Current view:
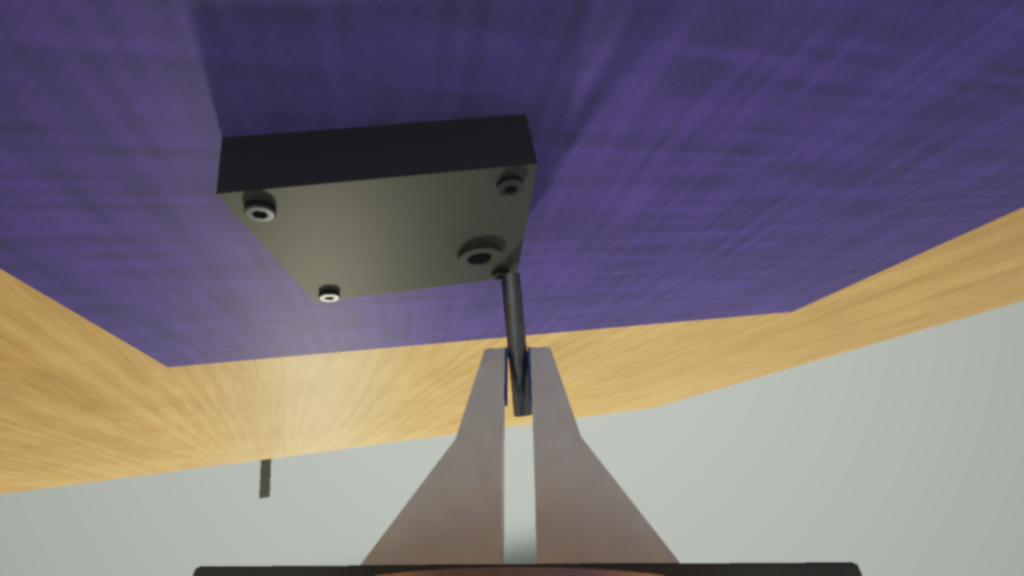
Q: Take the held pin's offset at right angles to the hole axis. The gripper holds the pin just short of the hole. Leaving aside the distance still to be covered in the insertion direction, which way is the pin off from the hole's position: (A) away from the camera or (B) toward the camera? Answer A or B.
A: A

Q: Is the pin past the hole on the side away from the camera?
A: Yes

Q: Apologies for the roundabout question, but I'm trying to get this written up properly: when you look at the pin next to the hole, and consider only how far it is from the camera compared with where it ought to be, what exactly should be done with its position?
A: Move it closer to the camera

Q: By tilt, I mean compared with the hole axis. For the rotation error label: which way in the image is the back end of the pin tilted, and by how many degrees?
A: Left, 5°

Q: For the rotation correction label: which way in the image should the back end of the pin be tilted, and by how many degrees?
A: Right, 5°

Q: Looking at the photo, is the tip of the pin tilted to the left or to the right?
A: To the right.

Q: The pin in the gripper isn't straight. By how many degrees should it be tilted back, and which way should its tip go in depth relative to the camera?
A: 15°, tip away from the camera

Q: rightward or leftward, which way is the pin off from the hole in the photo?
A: rightward

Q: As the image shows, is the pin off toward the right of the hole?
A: Yes

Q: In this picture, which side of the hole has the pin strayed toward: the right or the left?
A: It has strayed toward the right.
